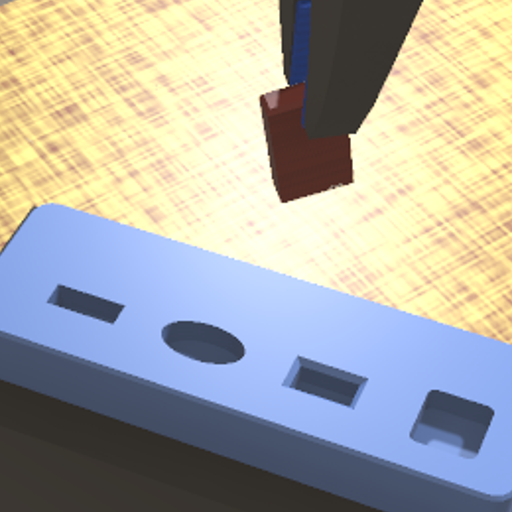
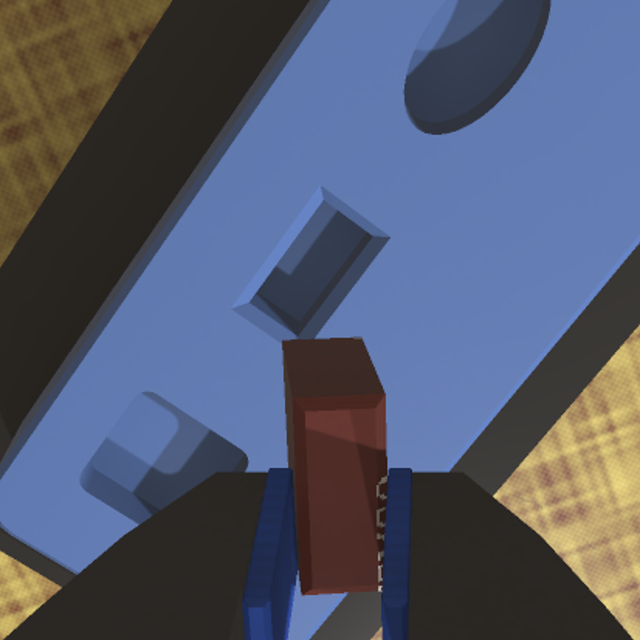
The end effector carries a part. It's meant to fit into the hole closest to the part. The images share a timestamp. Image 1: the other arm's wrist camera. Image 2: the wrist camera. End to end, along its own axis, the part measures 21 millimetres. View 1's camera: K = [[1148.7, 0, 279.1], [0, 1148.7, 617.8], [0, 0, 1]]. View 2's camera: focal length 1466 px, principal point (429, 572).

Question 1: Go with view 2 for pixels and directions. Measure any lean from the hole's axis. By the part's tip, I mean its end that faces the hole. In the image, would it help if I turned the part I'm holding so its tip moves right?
Yes
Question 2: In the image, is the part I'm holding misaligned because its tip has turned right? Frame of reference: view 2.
No
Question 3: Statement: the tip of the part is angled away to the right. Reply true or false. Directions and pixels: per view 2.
false
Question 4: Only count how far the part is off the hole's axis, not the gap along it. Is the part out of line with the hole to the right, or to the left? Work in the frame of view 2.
right
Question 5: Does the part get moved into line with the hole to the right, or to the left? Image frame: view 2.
left
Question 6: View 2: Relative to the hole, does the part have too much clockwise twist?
No.
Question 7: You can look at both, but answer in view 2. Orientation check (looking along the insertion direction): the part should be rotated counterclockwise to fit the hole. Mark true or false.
False
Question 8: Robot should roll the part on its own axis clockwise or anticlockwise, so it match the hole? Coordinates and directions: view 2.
clockwise
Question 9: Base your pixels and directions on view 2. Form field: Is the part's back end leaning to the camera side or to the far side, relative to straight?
The back end leans 7.6° to the camera side.
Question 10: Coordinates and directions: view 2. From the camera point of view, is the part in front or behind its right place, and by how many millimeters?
In front, 4 mm
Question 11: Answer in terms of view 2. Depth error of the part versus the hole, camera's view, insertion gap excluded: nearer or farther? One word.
nearer
